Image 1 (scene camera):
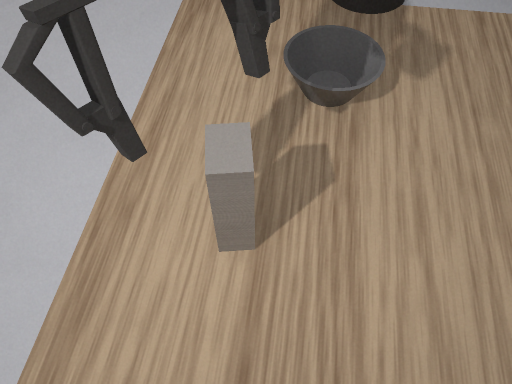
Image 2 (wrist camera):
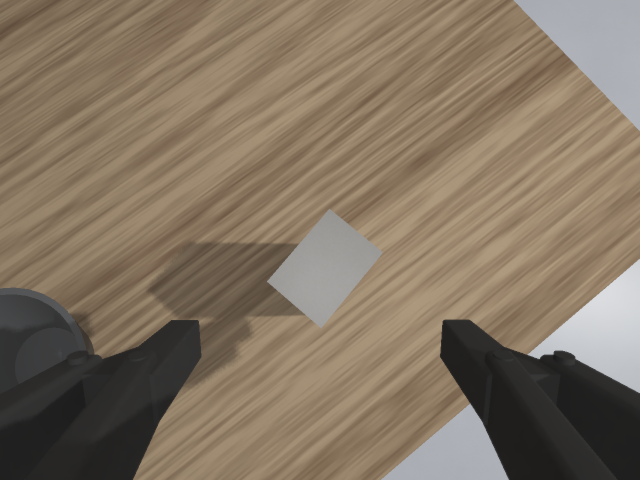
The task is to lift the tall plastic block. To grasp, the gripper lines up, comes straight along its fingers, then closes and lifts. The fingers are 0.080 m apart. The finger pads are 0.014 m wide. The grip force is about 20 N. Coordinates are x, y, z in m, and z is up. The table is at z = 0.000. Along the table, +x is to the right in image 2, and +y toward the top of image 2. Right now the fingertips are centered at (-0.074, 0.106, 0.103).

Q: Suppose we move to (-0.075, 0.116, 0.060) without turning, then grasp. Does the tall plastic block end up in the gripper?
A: No
